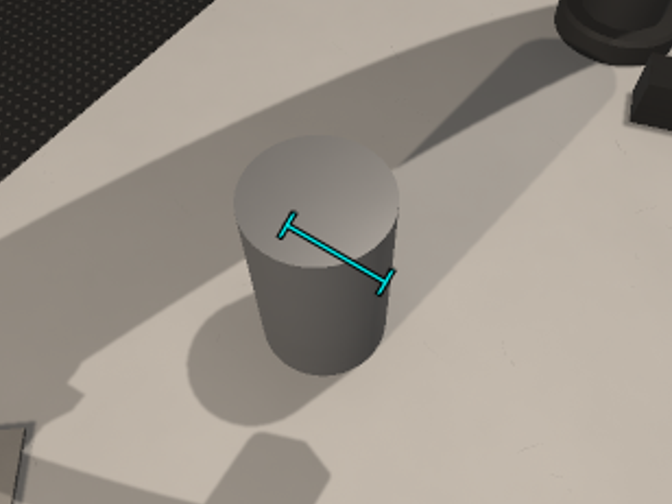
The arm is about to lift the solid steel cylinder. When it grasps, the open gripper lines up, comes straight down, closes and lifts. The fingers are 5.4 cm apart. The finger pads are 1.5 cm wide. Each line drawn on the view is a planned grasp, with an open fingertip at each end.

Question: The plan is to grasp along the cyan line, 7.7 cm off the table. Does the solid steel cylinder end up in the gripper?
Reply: No.
